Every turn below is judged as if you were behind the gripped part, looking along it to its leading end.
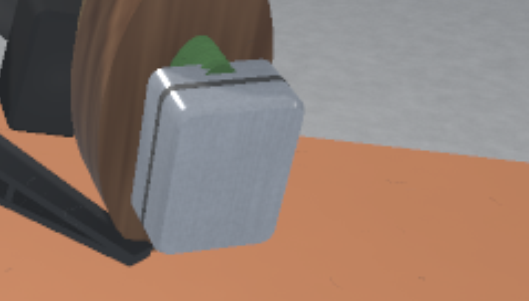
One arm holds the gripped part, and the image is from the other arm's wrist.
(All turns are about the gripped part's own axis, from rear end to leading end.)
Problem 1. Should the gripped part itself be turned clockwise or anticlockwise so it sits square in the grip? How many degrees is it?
anticlockwise, 12 deg
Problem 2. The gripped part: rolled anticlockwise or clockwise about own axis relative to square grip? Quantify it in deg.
clockwise, 12 deg
